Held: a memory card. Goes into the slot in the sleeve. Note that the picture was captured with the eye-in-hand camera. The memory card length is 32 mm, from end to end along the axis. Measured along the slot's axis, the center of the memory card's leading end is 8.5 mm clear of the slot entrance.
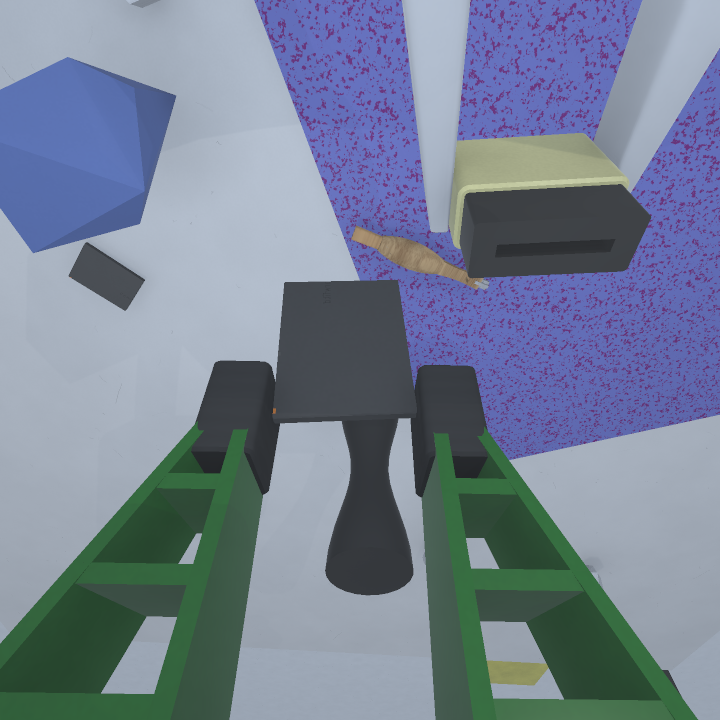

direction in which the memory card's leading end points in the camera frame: [-0.06, -0.80, 0.60]
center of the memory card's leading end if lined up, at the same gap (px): (566, 271)
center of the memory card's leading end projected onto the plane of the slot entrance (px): (343, 260)
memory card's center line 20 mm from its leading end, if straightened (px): (335, 352)
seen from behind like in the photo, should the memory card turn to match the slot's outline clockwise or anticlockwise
anticlockwise
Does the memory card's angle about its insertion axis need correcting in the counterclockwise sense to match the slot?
Yes.
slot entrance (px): (553, 248)
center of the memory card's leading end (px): (341, 283)
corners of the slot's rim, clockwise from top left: (497, 244), (615, 238), (610, 252), (494, 257)
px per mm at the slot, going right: 4.9
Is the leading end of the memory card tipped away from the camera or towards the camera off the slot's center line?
towards
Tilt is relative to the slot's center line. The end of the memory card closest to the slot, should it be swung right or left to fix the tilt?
It should be swung right.
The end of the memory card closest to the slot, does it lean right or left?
It leans left.
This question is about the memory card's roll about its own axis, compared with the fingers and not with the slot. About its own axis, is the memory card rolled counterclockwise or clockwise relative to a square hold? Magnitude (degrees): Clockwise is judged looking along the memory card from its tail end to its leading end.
0°
